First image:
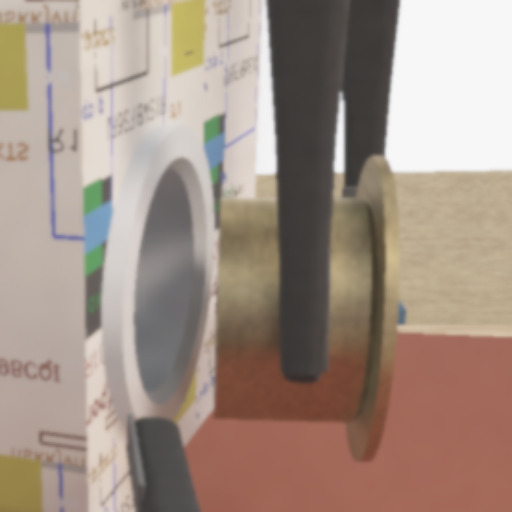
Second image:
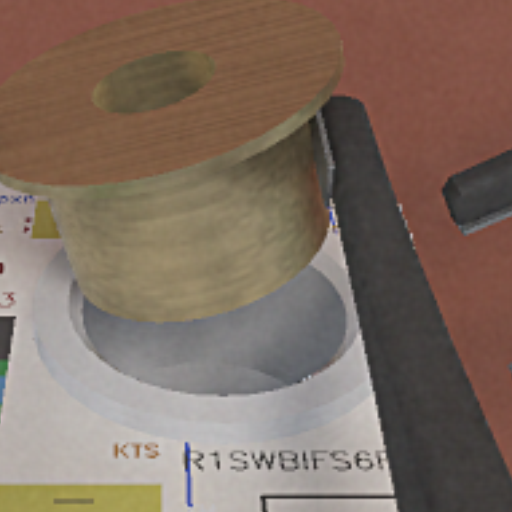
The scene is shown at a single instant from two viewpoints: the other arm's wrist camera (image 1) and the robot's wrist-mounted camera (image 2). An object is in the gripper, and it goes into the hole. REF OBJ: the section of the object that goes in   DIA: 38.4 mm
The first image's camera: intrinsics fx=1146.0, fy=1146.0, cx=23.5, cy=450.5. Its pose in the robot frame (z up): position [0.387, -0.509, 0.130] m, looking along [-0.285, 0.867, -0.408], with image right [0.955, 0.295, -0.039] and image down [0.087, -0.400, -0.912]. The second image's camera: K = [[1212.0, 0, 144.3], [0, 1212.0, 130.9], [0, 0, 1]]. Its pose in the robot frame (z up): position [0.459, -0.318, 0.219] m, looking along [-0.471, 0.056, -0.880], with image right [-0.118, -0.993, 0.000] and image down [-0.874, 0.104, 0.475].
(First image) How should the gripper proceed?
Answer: Tilt the object's tail end 4° toward the bottom of the picture and 15° toward the viewer, pivoting on its leading end. Shift the object 4 mm toward the top of the picture and 3 mm toward the viewer. Then push it straight in.
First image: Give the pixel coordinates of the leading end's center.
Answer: [216, 310]
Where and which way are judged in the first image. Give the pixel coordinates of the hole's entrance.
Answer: [173, 283]
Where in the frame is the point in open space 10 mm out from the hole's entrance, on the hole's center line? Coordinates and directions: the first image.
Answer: [229, 287]
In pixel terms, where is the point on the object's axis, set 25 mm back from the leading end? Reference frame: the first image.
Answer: [364, 311]
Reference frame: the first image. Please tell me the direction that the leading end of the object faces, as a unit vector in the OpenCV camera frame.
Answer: [-0.99, -0.03, 0.15]
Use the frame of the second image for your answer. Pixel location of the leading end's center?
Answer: [200, 238]
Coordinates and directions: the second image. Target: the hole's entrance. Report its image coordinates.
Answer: [214, 298]
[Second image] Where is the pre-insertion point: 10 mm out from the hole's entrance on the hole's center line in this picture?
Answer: [216, 241]
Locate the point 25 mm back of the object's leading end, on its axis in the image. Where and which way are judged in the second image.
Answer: [156, 90]
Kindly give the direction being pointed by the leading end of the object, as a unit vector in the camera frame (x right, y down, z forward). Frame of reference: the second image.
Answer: [0.26, 0.85, 0.45]
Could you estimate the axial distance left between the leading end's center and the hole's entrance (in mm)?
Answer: 7 mm
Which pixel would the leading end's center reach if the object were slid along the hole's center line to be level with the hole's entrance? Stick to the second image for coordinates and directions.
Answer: [199, 279]
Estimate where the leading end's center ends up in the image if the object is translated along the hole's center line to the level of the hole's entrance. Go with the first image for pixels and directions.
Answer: [176, 306]
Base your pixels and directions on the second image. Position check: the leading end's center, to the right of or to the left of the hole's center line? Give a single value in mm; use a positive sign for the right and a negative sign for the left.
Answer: -2
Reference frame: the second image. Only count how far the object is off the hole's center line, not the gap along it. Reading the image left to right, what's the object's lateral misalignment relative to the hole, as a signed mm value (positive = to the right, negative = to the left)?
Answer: -2 mm
